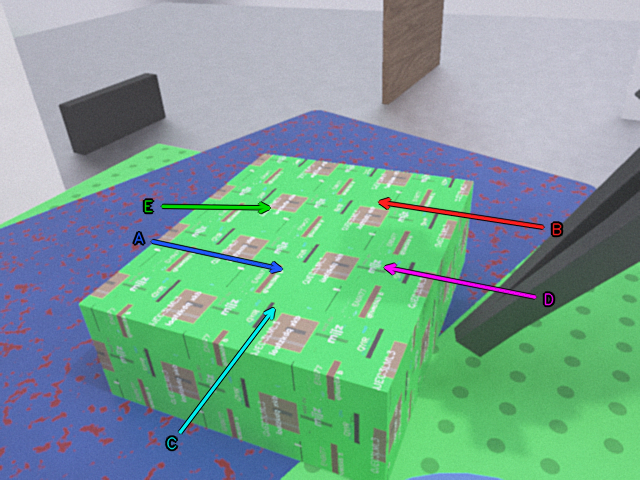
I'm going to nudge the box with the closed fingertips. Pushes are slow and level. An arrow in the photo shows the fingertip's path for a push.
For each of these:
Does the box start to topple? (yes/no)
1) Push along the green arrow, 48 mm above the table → no
